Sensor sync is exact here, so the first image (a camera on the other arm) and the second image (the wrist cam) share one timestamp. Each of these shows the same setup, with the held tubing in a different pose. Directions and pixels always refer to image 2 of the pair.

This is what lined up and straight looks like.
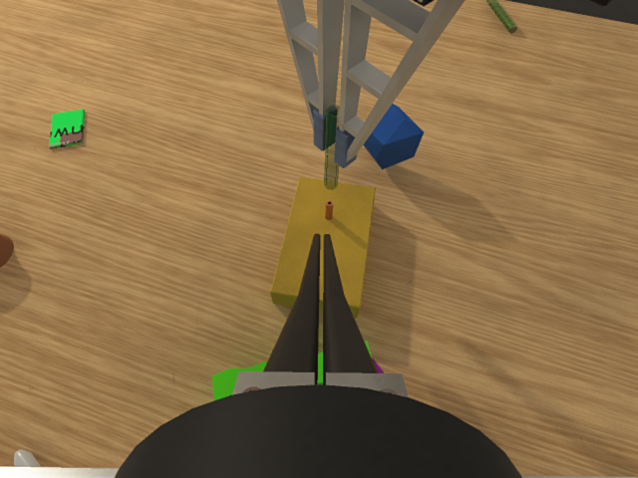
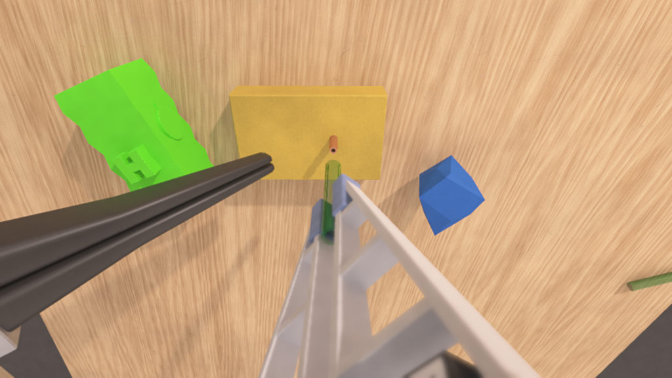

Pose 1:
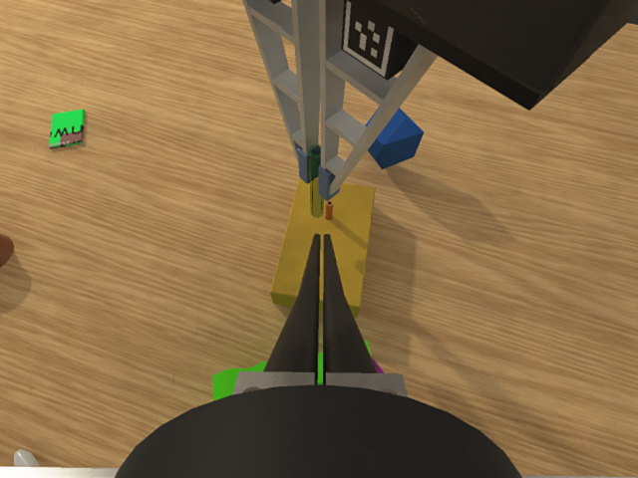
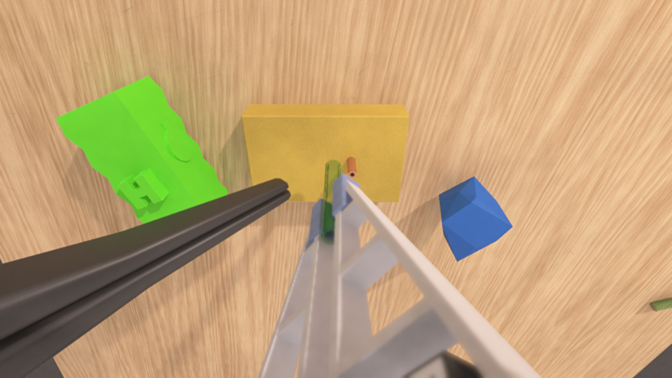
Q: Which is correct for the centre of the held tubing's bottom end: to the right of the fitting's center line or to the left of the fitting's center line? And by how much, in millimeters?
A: 8.5 mm left
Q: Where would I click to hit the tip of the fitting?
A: (352, 174)

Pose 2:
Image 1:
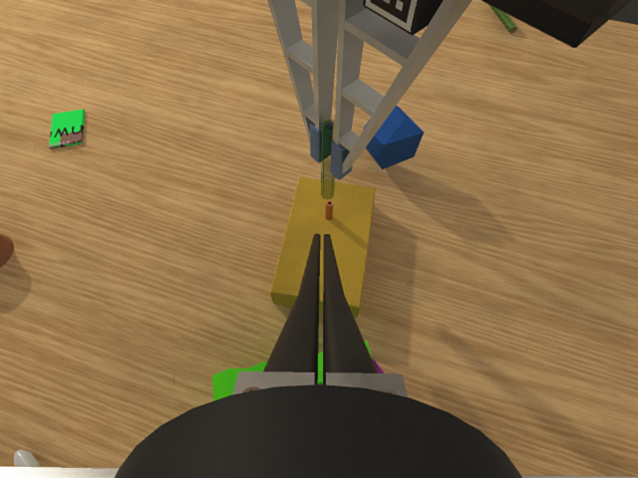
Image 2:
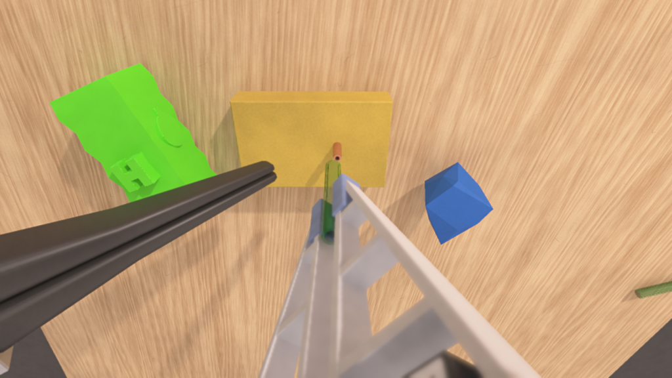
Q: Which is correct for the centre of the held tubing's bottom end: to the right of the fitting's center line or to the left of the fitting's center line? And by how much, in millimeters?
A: 1.9 mm left
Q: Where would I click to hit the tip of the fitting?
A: (337, 158)

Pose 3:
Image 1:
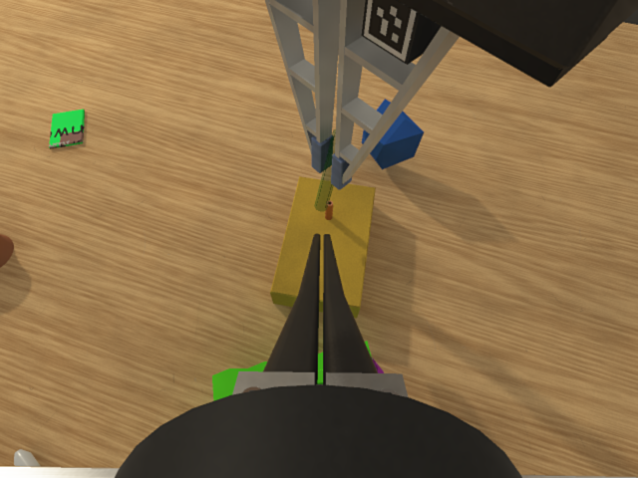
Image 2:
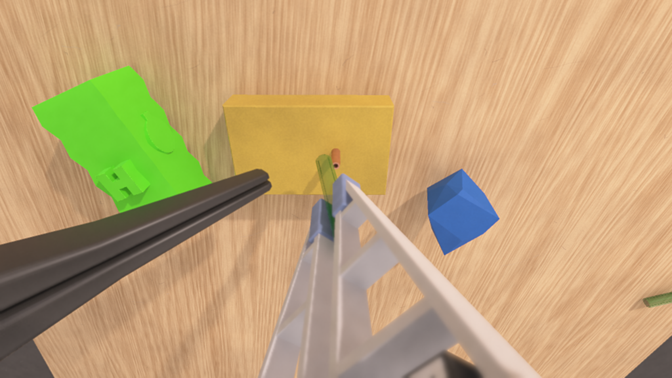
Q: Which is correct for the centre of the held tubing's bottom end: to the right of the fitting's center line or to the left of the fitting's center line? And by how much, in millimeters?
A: 5.5 mm left
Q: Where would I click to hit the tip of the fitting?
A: (335, 165)
